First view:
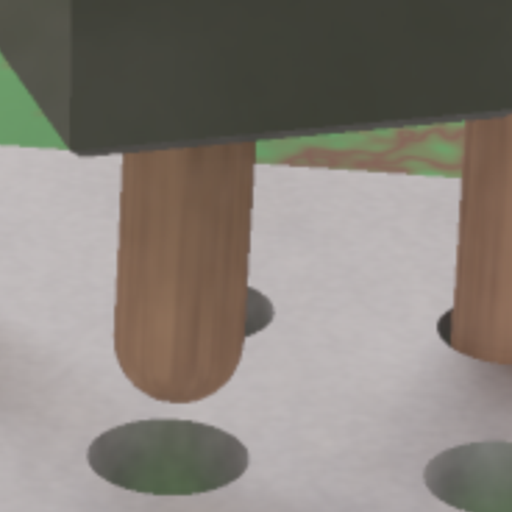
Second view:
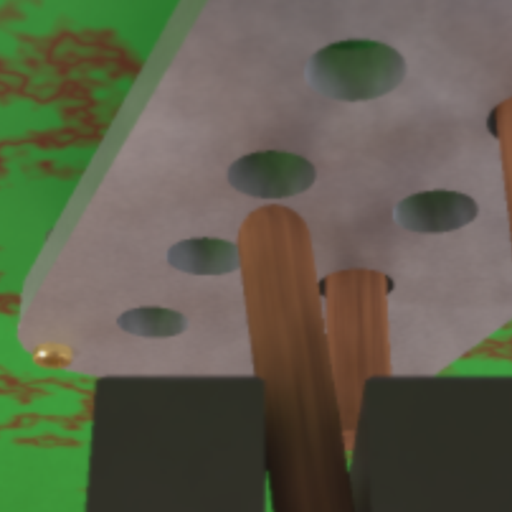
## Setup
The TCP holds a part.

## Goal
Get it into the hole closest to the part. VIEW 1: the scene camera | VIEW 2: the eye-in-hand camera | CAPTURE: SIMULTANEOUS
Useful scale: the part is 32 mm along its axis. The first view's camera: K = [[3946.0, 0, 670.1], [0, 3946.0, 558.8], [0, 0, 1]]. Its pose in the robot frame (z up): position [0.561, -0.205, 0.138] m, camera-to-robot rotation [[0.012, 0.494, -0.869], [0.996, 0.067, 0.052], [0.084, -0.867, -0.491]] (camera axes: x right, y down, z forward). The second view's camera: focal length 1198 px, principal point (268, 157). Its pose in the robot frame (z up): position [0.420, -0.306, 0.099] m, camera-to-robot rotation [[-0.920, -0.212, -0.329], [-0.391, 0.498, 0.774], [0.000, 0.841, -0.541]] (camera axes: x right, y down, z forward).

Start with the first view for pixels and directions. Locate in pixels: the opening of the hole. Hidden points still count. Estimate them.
(168, 456)
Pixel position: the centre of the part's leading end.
(175, 399)
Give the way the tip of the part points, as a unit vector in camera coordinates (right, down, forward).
[-0.10, 0.93, 0.36]
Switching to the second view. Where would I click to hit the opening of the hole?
(271, 175)
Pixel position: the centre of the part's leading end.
(269, 208)
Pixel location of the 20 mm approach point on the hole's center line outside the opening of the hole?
(272, 382)
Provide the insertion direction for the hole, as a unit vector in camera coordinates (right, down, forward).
[0.00, -0.84, 0.54]
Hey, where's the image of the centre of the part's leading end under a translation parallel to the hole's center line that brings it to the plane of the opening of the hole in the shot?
(269, 176)
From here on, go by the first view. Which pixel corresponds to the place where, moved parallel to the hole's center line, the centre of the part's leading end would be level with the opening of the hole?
(174, 458)
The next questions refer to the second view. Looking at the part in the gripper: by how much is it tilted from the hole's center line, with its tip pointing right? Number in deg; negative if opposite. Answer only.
-8
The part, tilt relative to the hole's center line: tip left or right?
left
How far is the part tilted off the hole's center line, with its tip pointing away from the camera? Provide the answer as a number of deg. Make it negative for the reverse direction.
-4
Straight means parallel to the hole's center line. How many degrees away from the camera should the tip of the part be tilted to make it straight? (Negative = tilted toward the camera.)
4°
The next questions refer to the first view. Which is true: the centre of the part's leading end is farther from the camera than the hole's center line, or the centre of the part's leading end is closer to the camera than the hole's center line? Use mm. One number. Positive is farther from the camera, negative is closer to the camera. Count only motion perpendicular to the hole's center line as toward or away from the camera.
0
